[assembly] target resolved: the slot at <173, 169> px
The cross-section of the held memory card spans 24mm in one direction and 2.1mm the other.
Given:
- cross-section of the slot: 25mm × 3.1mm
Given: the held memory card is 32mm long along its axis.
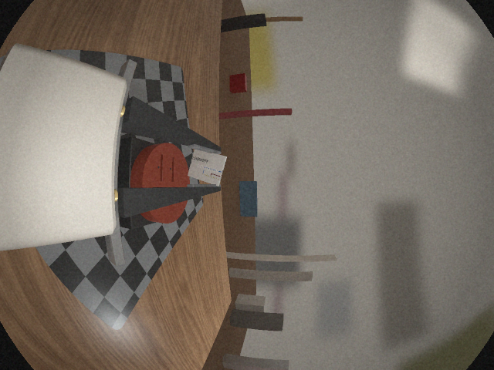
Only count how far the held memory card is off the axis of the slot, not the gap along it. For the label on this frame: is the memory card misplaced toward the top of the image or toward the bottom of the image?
Top
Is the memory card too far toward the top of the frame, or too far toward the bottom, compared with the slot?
Too far toward the top
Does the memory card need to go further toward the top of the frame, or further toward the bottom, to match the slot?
Further toward the bottom
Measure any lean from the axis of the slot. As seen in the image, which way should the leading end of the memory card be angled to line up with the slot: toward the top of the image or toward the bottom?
bottom
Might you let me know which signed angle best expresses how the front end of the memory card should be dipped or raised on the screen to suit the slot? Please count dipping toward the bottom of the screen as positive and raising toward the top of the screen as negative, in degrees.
+15°
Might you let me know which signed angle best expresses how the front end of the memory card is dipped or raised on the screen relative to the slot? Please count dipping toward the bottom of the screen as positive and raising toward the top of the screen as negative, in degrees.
-15°
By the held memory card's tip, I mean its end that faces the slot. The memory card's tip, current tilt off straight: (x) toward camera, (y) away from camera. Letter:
y
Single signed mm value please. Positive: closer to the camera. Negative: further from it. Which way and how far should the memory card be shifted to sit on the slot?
-15.0
